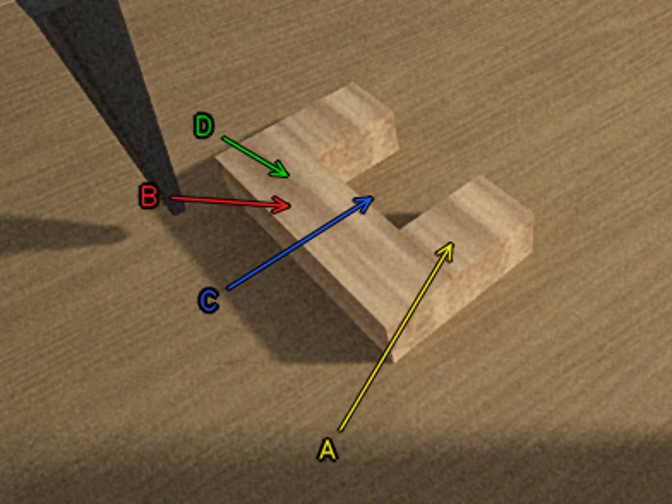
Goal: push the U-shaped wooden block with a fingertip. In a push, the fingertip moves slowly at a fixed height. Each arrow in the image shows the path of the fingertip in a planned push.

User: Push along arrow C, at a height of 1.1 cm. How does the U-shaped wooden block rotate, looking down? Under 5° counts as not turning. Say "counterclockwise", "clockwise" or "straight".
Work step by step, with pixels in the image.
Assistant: The push goes from [228, 288] to [370, 198].
In the image, it goes mostly right.
The center of mass is at [359, 211]. Projected to the push's height, it's at [358, 206].
The push's line passes through the center of mass.
Pushing right, through the center of mass, slides it with almost no turn.
Answer: straight
